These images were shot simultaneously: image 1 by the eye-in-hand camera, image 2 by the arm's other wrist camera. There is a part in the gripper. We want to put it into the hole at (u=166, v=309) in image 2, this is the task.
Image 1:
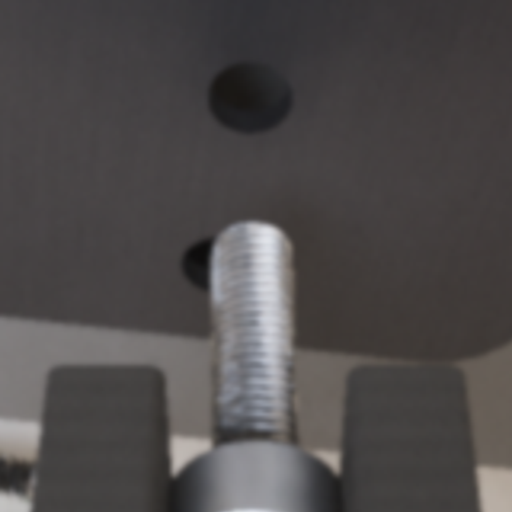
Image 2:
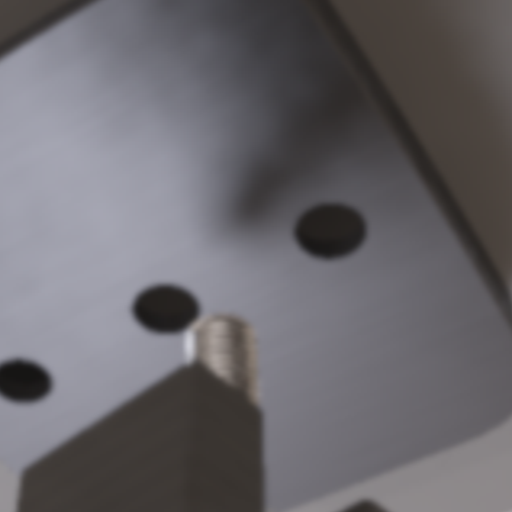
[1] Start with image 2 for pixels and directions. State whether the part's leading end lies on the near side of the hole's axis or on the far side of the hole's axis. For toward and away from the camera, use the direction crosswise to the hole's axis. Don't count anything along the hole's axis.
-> Near side
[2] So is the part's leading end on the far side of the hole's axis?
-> No
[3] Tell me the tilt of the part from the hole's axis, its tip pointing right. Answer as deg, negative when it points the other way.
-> -0.2
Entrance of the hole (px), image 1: (250, 98)
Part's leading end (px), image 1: (252, 250)
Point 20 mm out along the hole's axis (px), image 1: (250, 234)
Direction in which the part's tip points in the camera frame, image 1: [-0.01, -0.80, 0.60]
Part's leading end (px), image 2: (222, 337)
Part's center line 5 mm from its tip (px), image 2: (222, 368)
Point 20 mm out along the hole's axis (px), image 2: (160, 428)
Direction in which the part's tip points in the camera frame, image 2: [-0.01, -0.78, 0.63]
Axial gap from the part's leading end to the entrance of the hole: 11.9 mm
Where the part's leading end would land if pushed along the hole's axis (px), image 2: (222, 270)
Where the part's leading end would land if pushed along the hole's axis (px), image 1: (252, 172)
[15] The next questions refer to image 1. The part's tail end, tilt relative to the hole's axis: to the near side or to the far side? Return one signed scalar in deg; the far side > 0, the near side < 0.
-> 0.8
